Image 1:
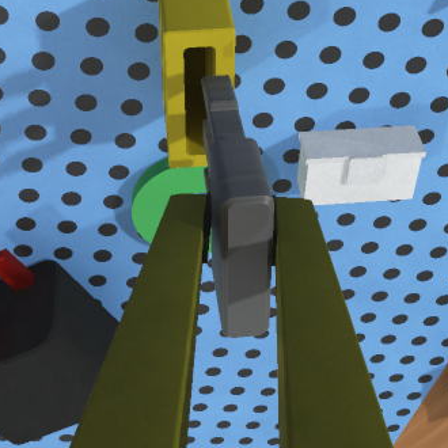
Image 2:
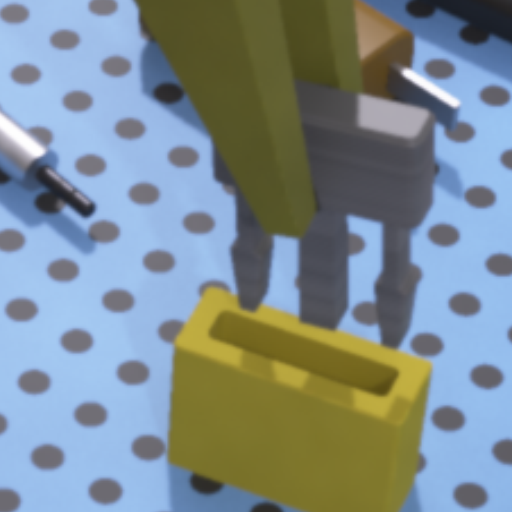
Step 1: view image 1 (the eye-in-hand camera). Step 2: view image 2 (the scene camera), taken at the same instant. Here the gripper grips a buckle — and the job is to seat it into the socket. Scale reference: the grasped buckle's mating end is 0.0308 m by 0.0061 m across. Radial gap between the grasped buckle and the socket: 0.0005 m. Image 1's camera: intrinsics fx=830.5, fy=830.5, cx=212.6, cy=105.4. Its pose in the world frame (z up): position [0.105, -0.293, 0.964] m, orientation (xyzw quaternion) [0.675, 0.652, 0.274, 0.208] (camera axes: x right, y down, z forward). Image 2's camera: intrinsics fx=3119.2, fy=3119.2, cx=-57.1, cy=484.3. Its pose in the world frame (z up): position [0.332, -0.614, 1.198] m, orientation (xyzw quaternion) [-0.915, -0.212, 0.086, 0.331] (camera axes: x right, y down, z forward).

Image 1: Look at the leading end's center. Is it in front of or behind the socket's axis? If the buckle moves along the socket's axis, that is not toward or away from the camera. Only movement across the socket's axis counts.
behind

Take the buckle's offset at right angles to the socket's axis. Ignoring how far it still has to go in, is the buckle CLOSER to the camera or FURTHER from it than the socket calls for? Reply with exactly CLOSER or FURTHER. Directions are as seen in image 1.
FURTHER

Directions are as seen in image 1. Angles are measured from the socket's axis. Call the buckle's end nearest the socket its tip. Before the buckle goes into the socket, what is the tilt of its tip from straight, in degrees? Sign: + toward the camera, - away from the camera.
-6°

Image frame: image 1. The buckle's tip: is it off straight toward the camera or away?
Away, by 6°.

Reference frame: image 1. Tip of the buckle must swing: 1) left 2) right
2

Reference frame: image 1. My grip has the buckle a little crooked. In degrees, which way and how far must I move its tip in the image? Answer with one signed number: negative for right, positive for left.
-2°
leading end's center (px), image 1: (216, 128)
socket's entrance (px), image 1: (200, 103)
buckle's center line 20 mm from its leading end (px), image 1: (228, 185)
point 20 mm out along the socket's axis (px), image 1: (208, 164)
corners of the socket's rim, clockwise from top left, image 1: (183, 47), (215, 46), (215, 153), (186, 155)
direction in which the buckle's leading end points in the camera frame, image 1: [-0.12, -0.55, 0.82]
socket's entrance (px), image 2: (302, 353)
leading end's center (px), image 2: (324, 317)
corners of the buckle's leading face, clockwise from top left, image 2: (252, 285), (411, 326), (397, 350), (238, 308)
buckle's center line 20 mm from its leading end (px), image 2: (322, 225)
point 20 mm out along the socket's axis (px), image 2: (312, 268)
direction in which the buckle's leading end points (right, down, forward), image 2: [0.10, 0.69, 0.72]
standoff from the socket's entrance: 7 mm
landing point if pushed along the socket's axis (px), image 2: (321, 344)
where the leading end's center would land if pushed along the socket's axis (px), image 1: (213, 109)

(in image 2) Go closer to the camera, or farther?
Closer.

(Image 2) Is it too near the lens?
No
